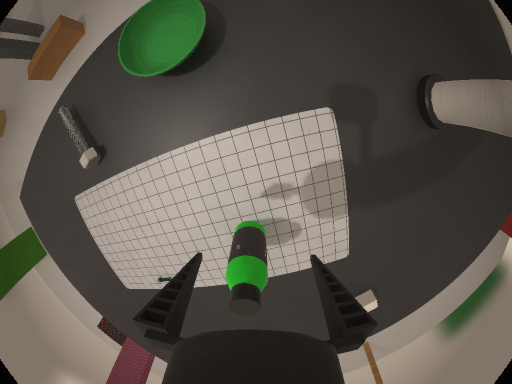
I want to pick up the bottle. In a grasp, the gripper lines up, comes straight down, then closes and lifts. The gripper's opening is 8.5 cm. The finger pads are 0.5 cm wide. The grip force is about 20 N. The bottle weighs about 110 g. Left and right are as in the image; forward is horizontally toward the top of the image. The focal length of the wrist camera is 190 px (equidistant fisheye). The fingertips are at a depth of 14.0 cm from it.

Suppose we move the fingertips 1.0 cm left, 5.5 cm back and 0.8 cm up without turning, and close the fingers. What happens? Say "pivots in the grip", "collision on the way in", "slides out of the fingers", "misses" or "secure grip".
secure grip
